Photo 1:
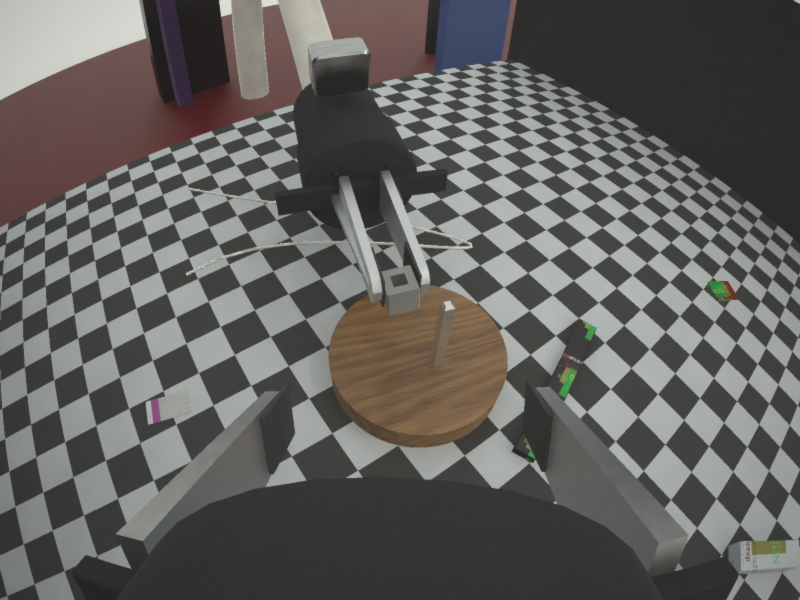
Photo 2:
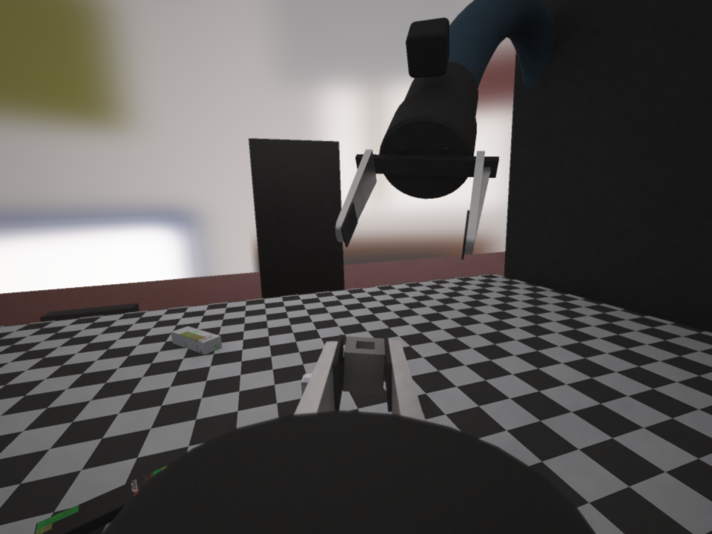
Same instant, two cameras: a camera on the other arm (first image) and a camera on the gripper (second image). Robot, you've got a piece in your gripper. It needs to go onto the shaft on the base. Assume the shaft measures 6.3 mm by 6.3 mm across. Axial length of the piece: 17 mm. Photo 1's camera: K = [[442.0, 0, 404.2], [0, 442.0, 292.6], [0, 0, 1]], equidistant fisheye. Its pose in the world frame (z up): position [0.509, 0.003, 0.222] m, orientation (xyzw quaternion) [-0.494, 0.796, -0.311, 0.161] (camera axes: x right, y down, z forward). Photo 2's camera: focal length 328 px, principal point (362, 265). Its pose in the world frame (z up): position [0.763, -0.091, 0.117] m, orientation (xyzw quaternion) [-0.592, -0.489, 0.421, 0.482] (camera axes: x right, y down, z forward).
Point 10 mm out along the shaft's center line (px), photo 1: (450, 291)
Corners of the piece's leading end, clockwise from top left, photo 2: (345, 371), (381, 374), (383, 394), (342, 391)
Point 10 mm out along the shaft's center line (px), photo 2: (307, 354)
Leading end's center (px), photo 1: (400, 300)
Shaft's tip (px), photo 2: (309, 375)
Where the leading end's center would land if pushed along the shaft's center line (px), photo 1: (400, 301)
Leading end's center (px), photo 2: (363, 382)
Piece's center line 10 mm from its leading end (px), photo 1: (399, 288)
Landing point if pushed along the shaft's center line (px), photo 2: (363, 384)
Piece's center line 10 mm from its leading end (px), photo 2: (364, 360)

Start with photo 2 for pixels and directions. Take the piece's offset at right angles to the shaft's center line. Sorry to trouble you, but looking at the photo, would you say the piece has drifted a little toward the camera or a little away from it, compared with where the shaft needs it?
toward

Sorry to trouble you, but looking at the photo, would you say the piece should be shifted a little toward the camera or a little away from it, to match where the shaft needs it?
away

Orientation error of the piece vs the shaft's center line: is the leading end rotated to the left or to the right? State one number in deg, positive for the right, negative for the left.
-4.7
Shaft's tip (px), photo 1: (448, 303)

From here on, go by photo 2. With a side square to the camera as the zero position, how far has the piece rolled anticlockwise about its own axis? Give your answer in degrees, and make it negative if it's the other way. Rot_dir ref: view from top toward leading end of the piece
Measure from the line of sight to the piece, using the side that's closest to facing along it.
0.6

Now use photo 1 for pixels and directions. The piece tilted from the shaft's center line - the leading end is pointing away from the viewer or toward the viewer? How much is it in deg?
Away, 2.5°
